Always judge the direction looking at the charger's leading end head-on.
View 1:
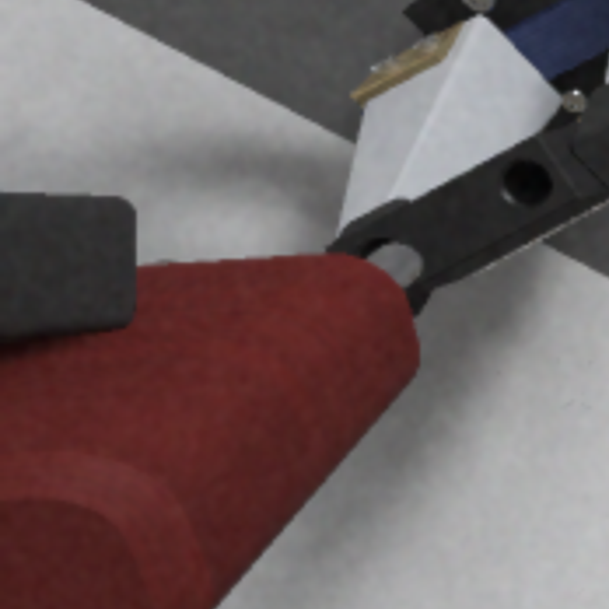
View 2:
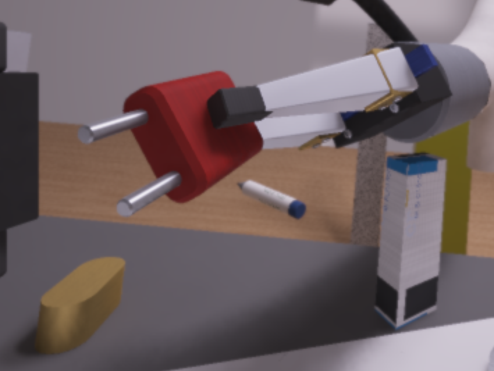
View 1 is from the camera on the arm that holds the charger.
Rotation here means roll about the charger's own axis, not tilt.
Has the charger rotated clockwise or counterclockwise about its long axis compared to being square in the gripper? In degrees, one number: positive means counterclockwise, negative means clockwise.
-5.3
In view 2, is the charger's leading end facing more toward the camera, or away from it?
Toward
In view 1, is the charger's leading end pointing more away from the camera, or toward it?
Away
